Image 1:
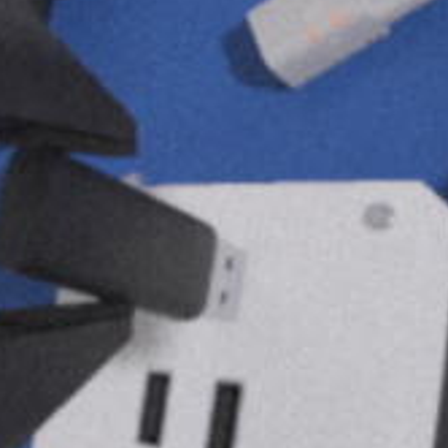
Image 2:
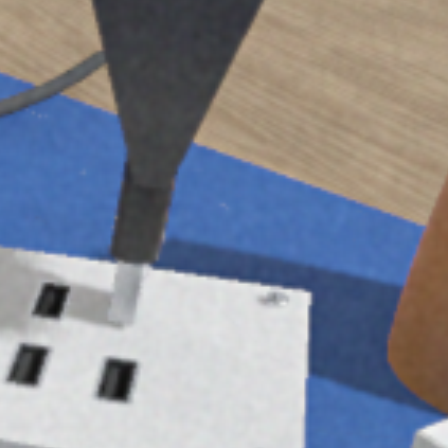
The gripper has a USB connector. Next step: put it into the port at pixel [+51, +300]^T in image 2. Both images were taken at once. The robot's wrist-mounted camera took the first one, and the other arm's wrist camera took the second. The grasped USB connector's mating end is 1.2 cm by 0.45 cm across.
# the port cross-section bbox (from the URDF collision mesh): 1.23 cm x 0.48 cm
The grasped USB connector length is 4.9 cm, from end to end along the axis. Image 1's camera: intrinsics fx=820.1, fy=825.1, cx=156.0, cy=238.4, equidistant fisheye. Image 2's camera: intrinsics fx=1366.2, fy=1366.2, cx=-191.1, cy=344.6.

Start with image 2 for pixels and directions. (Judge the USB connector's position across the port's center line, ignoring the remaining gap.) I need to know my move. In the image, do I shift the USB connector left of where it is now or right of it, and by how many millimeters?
Left of it, 12.5 mm
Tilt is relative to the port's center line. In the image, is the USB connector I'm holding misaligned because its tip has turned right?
No
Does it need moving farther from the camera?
Yes.
